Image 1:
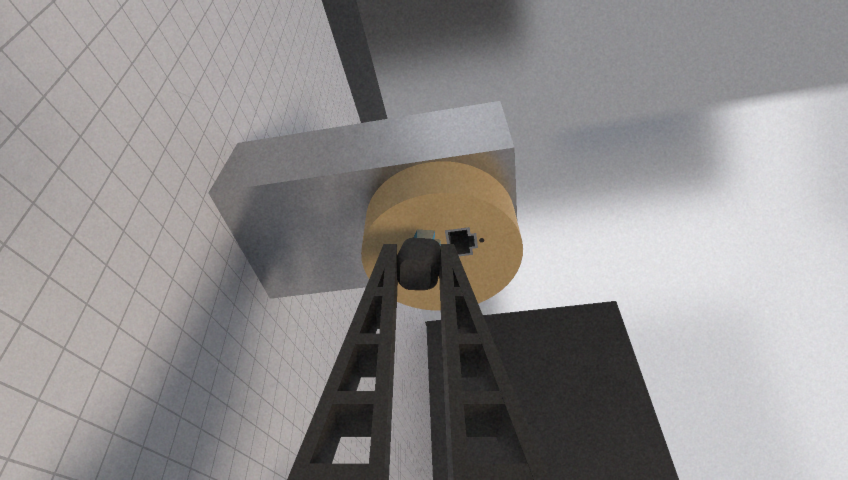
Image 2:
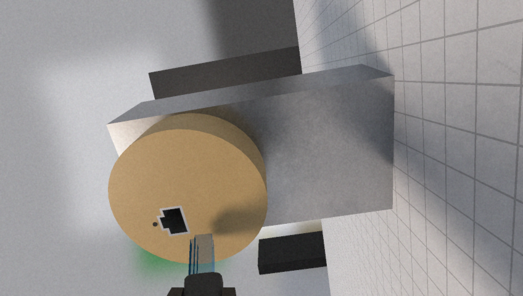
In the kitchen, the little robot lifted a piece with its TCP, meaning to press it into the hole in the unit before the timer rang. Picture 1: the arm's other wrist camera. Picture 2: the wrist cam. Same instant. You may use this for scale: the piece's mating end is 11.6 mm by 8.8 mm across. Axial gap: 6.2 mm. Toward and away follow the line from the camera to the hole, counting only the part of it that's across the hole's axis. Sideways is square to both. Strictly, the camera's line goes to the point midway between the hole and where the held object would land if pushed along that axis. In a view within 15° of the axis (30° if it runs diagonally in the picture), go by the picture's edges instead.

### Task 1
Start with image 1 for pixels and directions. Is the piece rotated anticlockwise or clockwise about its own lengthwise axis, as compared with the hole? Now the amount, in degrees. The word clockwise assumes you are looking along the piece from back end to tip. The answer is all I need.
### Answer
Clockwise, 9.8°
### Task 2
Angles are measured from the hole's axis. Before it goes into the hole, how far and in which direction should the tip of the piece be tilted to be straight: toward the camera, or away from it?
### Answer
25.8° toward the camera
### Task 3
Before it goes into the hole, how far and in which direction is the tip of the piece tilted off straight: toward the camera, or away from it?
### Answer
25.8° away from the camera
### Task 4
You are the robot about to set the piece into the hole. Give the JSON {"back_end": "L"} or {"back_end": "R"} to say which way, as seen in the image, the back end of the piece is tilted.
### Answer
{"back_end": "L"}
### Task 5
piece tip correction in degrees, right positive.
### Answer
-4.5
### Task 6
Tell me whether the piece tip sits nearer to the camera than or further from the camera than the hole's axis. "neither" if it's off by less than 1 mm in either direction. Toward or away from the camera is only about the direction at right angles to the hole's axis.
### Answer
Nearer
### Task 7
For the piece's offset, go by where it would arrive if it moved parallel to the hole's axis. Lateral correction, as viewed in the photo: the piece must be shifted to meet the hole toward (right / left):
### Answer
Right
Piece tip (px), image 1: (425,244)
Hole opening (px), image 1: (459,242)
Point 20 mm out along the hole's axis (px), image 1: (463,280)
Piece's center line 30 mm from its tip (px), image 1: (416,272)
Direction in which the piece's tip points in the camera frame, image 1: [0.11, -0.28, 0.95]
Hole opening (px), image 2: (175,221)
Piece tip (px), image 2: (204,240)
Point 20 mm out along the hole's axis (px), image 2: (159,256)
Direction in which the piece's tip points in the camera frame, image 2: [-0.11, -0.74, 0.66]
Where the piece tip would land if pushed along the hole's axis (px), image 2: (207,229)
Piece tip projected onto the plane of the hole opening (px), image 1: (425,233)
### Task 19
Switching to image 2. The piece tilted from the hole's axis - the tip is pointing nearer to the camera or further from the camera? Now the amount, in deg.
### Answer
Nearer, 22.0°
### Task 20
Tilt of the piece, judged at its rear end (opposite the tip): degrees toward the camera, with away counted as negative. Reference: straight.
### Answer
-22.0°
